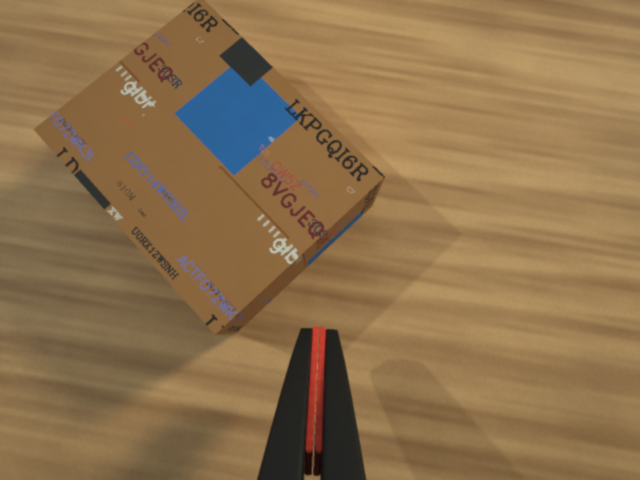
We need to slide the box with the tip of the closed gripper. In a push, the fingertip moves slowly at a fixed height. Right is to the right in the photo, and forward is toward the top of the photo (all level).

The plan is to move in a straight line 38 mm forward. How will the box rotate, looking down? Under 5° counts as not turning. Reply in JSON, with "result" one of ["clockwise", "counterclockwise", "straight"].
{"result": "counterclockwise"}

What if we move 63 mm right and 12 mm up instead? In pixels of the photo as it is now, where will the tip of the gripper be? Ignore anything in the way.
(607, 339)

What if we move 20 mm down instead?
(318, 337)

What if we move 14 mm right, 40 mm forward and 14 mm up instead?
(380, 164)

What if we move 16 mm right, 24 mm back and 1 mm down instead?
(387, 441)

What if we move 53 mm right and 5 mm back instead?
(537, 361)

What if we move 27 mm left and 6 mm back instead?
(207, 365)
